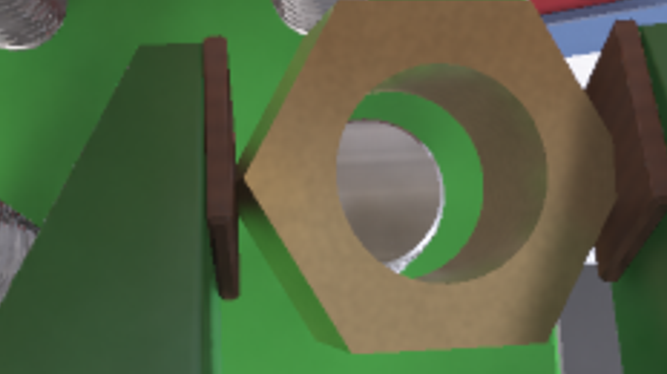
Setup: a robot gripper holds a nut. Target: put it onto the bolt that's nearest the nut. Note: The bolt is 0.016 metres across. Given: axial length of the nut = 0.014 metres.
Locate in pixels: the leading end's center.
[393, 185]

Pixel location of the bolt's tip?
[367, 192]

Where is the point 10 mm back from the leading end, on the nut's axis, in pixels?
[429, 176]

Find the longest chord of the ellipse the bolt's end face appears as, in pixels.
146

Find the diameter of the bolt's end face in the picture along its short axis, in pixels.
142

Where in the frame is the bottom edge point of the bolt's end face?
[368, 264]

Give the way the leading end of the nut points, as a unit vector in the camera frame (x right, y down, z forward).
[-0.18, 0.05, 0.98]

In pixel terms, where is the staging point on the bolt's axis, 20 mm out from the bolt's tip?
[389, 145]

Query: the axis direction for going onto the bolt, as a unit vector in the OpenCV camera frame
[-0.02, 0.17, 0.98]

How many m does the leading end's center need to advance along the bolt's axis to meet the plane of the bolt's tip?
Unclear from nearly end-on: about 0.0070 to 0.0190 m. A look from the side would settle it.

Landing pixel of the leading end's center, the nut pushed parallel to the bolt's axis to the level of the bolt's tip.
[377, 214]

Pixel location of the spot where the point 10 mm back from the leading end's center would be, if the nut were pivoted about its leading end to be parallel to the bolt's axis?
[408, 160]

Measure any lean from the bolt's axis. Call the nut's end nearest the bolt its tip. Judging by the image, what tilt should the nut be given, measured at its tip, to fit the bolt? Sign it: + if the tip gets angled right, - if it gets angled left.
9°

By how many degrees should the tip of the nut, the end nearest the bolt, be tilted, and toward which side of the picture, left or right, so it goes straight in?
9° to the right

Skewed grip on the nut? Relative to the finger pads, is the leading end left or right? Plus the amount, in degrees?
9° left

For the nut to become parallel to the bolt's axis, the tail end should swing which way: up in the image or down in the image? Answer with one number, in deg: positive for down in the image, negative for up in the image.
-7

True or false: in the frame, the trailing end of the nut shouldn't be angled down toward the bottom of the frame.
True

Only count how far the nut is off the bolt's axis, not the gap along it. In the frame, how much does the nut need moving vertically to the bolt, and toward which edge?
2.2 mm, toward the top edge

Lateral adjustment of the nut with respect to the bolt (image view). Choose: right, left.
Left

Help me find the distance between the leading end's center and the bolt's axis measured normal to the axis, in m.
0.0024
